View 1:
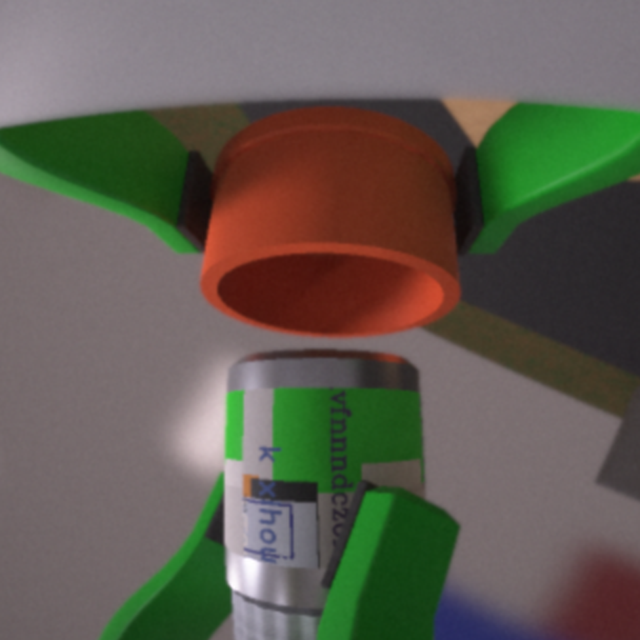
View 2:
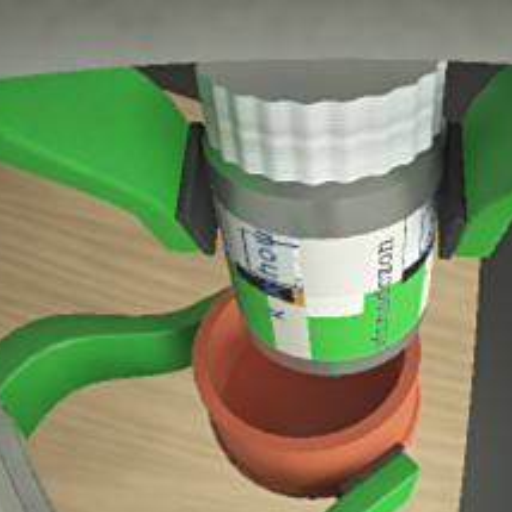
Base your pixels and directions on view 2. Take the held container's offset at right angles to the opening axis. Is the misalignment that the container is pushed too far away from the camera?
Yes
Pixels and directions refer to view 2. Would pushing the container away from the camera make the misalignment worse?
Yes
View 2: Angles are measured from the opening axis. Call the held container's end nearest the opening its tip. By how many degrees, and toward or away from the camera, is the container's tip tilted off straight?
3 degrees, toward the camera.
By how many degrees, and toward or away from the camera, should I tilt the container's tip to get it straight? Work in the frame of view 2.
3 degrees, away from the camera.
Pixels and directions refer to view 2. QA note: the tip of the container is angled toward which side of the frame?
Left
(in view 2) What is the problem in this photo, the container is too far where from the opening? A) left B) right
B
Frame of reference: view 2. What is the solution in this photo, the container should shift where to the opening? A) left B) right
A
